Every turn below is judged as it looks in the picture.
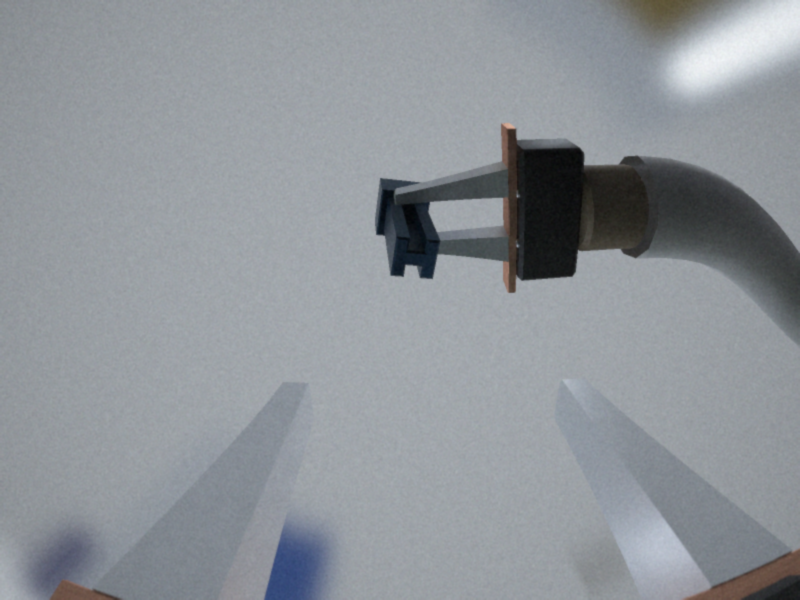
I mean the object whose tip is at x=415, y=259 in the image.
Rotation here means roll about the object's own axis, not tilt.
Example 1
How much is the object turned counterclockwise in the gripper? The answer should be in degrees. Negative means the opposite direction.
-15
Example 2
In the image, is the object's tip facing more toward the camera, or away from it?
toward
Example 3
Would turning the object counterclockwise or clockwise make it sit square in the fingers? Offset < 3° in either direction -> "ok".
counterclockwise
